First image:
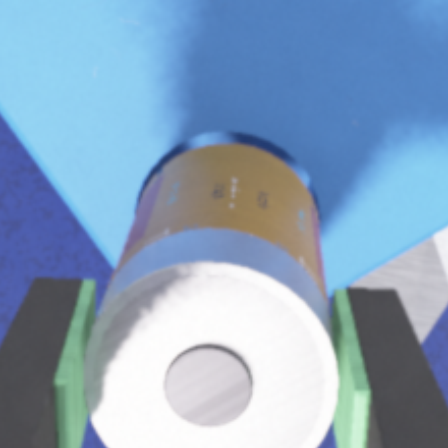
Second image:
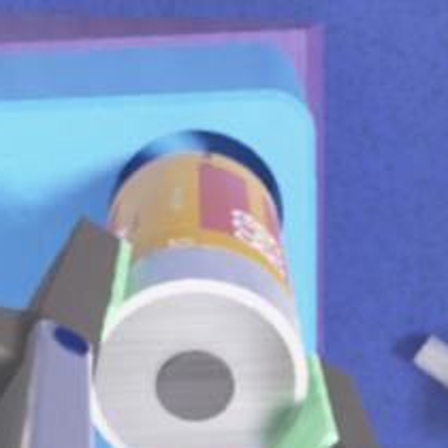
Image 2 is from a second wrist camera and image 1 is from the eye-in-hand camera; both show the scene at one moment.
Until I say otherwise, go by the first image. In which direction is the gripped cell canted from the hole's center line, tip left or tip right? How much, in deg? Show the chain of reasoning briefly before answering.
Tip at [226, 231]
50 mm back along its center line: [212, 347]
If it were straight, that would be at [224, 356]
The difference has a component of 11.7 px left
At about 7.28 px/mm, that's 11.7 / 7.28 = 1.6 mm
Its tail end leans asin(1.6 / 50) = 2° that way, so its tip points right
So: Right, 2°
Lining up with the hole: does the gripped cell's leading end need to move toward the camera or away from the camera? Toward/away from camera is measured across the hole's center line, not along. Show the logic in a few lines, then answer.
The first image: tip at [226, 231], hole at [226, 221]
The second image: tip at [193, 233], hole at [196, 215]
Let g be the gap along the axis, d the offset away from the first image's camera, and s the offset to the right in the first image
s ≈ 0.0 mm
In the first image it looks 1.8 mm out along the axis: 0.33 g + 0.94 d = 1.8
In the second image it looks 3.5 mm out along the axis: 0.31 g - 0.82 d - 0.48 s = 3.5
Solving: g = 8.5 mm, d = -1.1 mm
So: Away
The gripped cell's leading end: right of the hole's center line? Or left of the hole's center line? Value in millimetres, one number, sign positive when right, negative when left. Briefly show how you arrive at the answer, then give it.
Tip at [226, 231], hole at [226, 221]
Gap along the axis ≈ 8.4 mm
Pushed straight in, it lands at [226, 215]
Its miss has a component of 0.0 px right
Scale that way ≈ 5.35 px/mm
Offset = 0.0 / 5.35 = 0.0 mm
So: 0.0
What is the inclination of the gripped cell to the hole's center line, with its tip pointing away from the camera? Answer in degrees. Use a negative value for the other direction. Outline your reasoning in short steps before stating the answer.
Tip at [226, 231]
50 mm back along its center line: [212, 347]
If it were straight, that would be at [224, 356]
The difference has a component of 7.7 px toward the camera
At about 6.6 px/mm, that's 7.7 / 6.6 = 1.2 mm
Its tail end leans asin(1.2 / 50) = 1° that way, so its tip points away from the camera
So: 1
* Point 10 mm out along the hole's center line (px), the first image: [226, 240]
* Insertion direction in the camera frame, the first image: [0.06, -0.30, 0.95]
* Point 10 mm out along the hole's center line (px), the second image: [195, 231]
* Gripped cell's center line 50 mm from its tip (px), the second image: [194, 350]
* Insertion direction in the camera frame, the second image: [0.01, -0.41, 0.91]
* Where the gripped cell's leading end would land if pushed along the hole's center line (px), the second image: [193, 219]
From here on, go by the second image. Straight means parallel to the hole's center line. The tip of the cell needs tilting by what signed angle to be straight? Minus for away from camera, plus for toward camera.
-2°
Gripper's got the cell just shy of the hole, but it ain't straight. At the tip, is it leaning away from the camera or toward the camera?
Toward
